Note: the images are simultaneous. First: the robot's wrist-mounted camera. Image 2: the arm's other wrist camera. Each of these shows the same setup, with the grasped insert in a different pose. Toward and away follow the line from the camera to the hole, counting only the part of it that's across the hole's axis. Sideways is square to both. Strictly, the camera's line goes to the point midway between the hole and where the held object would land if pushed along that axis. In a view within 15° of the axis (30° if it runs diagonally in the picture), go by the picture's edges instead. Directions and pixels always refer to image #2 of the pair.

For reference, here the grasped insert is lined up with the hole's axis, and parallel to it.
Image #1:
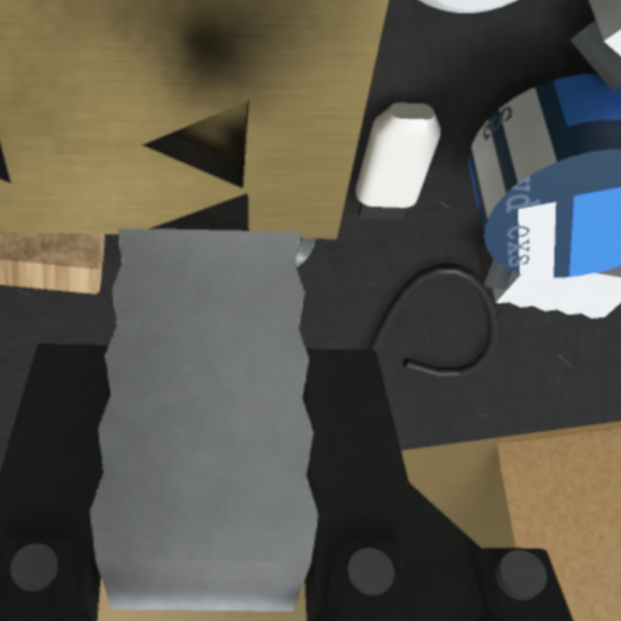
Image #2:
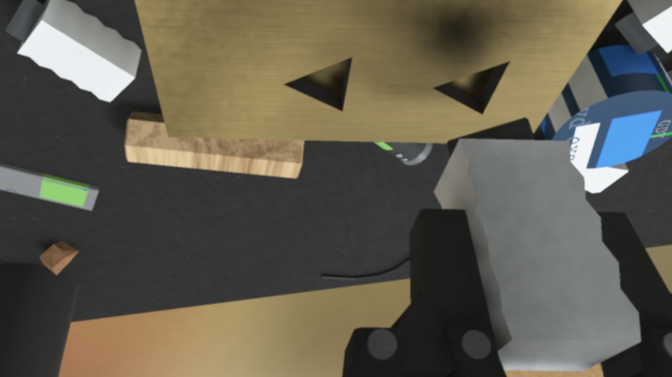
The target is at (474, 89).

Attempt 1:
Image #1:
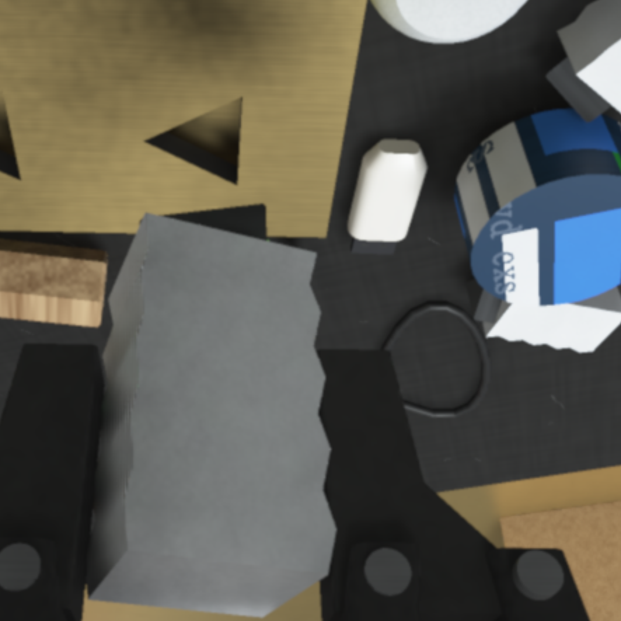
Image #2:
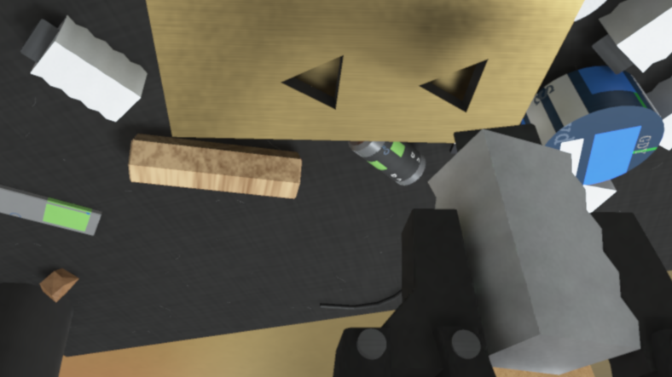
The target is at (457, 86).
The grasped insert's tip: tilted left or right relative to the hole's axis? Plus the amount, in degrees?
3° right

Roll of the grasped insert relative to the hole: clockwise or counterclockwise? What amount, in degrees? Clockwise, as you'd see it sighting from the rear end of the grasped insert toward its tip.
18° clockwise

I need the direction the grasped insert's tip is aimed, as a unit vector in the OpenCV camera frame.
[0.00, -0.83, 0.55]

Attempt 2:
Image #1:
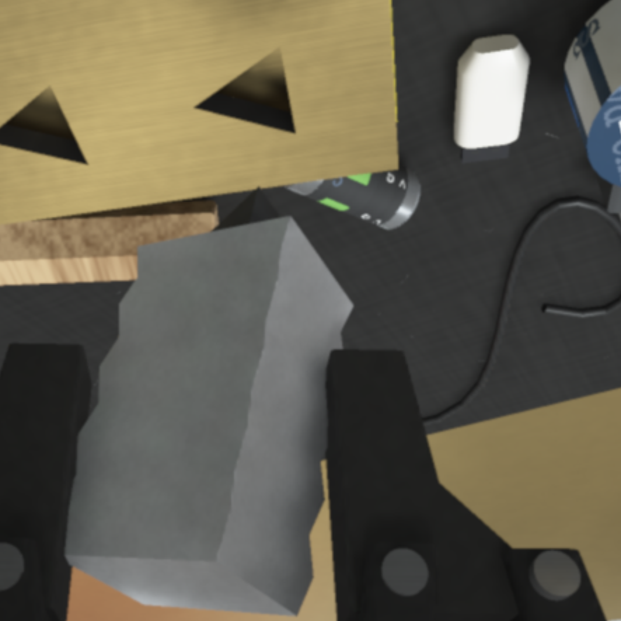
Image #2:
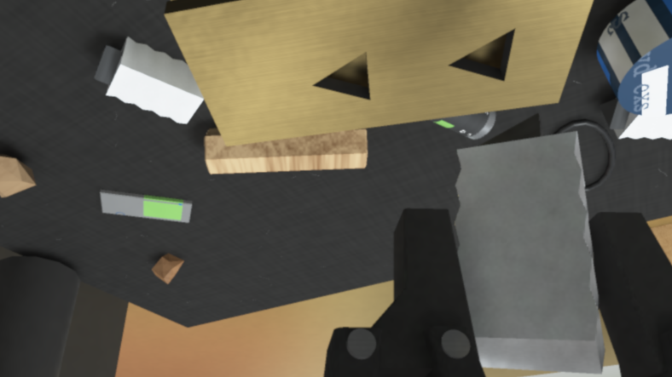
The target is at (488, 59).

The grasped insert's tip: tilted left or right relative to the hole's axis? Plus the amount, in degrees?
11° right

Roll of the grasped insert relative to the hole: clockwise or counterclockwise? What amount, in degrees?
18° counterclockwise

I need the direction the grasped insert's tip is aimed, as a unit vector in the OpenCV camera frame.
[0.20, -0.84, 0.50]

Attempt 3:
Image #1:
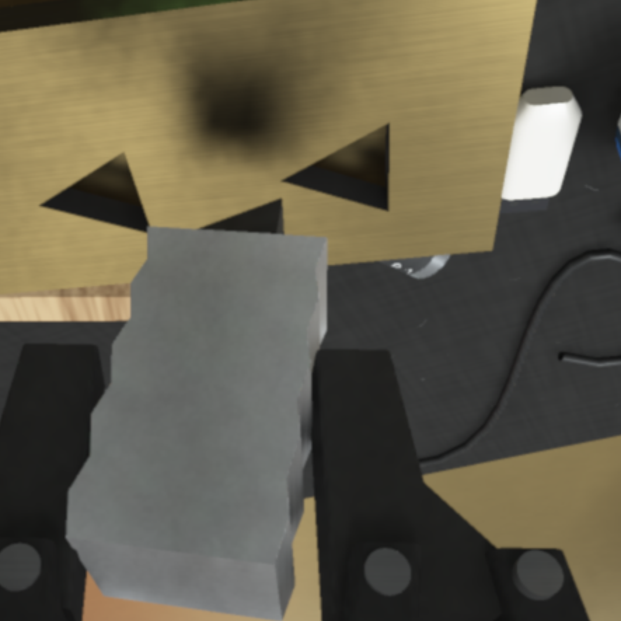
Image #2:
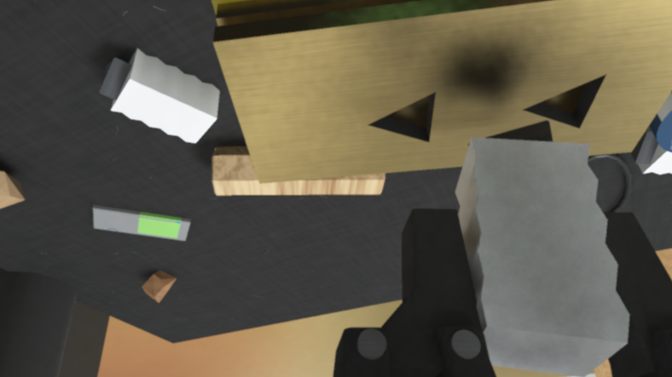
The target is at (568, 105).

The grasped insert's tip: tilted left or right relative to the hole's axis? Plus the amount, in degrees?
7° right

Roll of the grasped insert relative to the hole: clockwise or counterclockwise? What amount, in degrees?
3° clockwise

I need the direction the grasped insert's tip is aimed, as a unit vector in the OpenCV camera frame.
[0.17, -0.81, 0.57]
